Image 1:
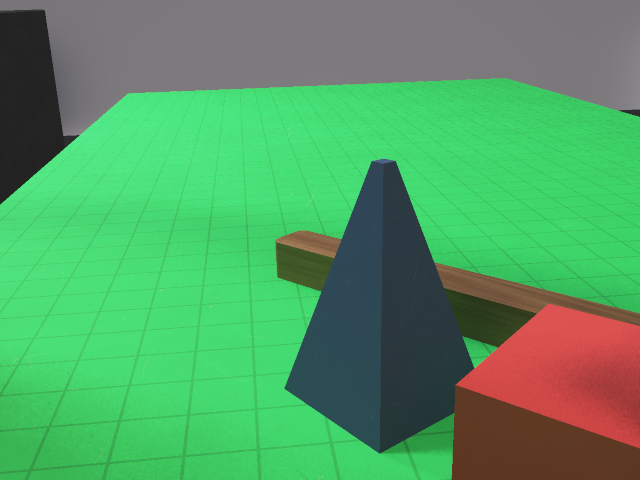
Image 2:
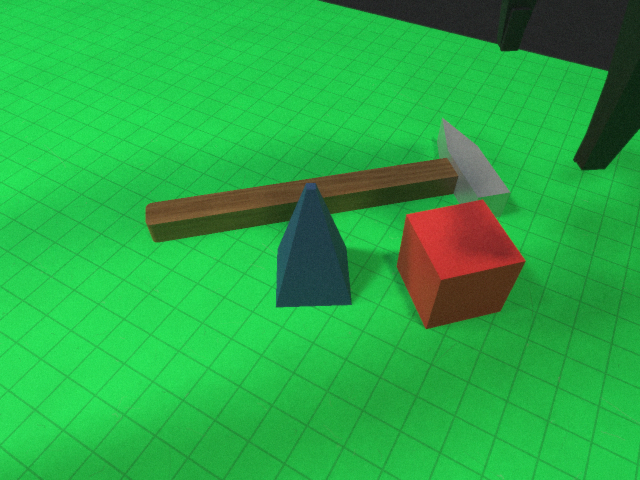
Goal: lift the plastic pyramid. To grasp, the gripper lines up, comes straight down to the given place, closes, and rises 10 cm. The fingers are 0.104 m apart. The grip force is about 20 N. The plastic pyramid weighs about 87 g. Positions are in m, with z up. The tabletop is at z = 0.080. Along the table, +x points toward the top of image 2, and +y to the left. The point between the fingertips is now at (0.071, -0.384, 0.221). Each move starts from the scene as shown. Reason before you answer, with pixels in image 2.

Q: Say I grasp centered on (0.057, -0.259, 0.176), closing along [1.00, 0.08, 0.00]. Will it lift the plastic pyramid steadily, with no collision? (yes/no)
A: Open fingertips: (307, 127) and (320, 245)
Their height above the table: 0.096 m
Way in: clear.
Between the pads: nothing. They close 0.006 m short of it.
Answer: no

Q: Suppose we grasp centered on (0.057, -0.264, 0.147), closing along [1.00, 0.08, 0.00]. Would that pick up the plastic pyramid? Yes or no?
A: Open fingertips: (316, 160) and (330, 277)
Their height above the table: 0.067 m
Way in: clear.
The fingers overlap it by 0.023 m from their tips.
Width at the pads: 0.017 m
Once gripped, the pads press on it about 15° from head-on.
Weight: about 87 g
Center of mass: (312, 254), 0.005 m horizontally from the middle of where it's gripped
The pads can hold that.
Answer: Yes

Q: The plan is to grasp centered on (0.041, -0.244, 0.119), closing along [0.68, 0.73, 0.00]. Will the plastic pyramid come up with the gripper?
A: Open fingertips: (240, 220) and (352, 304)
Their height above the table: 0.039 m
Way in: clear.
The fingers overlap it by 0.021 m from their tips.
They meet a corner or a slope.
That's too steep for friction to hold.
Answer: No

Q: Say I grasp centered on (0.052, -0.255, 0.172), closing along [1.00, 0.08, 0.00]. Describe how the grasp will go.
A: Open fingertips: (301, 135) and (312, 255)
Their height above the table: 0.092 m
Way in: clear.
Between the pads: nothing. They close 0.002 m short of it.
Answer: The fingers miss it, and close on air.

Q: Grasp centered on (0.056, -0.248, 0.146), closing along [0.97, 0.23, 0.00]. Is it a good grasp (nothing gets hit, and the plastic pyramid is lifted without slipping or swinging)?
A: Open fingertips: (282, 163) and (316, 278)
Their height above the table: 0.066 m
Way in: clear.
The fingers overlap it by 0.023 m from their tips.
Width at the pads: 0.018 m
Once gripped, the pads press on it about 20° from head-on.
Weight: about 87 g
Center of mass: (312, 254), 0.006 m horizontally from the middle of where it's gripped
The pads can hold that.
Answer: Yes

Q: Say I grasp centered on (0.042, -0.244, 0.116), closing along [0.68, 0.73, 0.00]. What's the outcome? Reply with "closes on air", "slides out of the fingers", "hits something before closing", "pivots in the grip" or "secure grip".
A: Open fingertips: (239, 222) and (351, 305)
Their height above the table: 0.036 m
Way in: clear.
The fingers overlap it by 0.023 m from their tips.
They meet a corner or a slope.
That's too steep for friction to hold.
Answer: slides out of the fingers

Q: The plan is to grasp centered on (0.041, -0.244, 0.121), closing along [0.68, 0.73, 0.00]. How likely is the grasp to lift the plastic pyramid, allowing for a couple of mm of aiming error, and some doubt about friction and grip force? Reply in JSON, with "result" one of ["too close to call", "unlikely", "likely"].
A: Open fingertips: (239, 218) and (351, 302)
Their height above the table: 0.041 m
Way in: clear.
The fingers overlap it by 0.018 m from their tips.
They meet a corner or a slope.
That's too steep for friction to hold.
Answer: {"result": "unlikely"}

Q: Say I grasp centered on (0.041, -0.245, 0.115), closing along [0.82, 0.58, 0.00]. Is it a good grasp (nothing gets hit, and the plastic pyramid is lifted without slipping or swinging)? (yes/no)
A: Open fingertips: (254, 216) and (340, 316)
Their height above the table: 0.035 m
Way in: clear.
The fingers overlap it by 0.027 m from their tips.
They meet a corner or a slope.
That's too steep for friction to hold.
Answer: no
